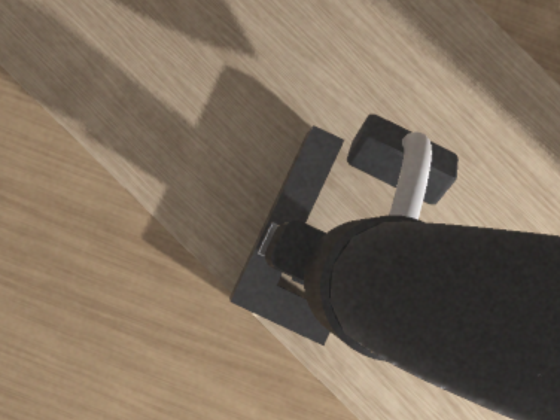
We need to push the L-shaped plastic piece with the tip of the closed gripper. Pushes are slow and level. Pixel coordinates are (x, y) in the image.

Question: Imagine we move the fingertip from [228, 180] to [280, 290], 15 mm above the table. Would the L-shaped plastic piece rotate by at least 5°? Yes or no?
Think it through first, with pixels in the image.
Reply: In the image, it goes mostly down.
The center of mass is at [288, 245].
The push's line passes left of the center of mass.
Pushing down, left of the center of mass, turns it counterclockwise.
Answer: Yes
